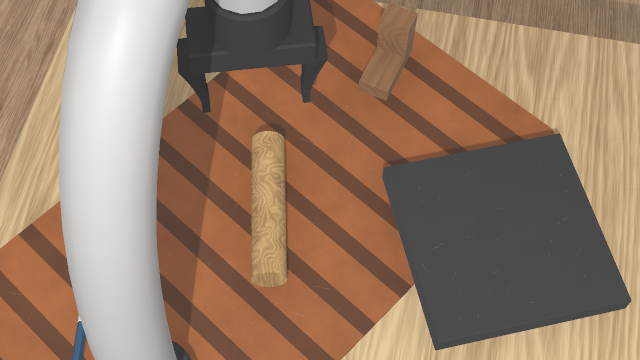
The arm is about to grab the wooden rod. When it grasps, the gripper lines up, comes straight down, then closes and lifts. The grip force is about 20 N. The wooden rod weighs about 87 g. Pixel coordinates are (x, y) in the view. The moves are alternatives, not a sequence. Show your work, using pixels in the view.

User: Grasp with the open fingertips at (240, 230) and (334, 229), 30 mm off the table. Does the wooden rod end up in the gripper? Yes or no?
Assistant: Way in: clear.
The fingers overlap it by 5 mm from their tips.
They meet a corner or a slope.
That's too steep for friction to hold.
Answer: No

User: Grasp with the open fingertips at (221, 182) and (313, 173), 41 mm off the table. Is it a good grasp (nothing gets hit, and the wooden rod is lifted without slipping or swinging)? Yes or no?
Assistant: Way in: clear.
Between the pads: nothing. They close 6 mm short of it.
Answer: No

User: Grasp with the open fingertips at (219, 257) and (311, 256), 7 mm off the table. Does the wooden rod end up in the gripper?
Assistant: Way in: clear.
The fingers overlap it by 28 mm from their tips.
Width at the pads: 33 mm
Once gripped, the pads press on it head-on.
Weight: about 87 g
Center of mass: (268, 206), 50 mm horizontally from the middle of where it's gripped
The pads can hold that.
Answer: Yes

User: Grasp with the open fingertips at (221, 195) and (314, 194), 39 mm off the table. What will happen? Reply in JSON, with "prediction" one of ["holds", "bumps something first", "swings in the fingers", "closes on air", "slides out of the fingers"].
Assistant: Way in: clear.
Between the pads: nothing. They close 4 mm short of it.
Answer: {"prediction": "closes on air"}
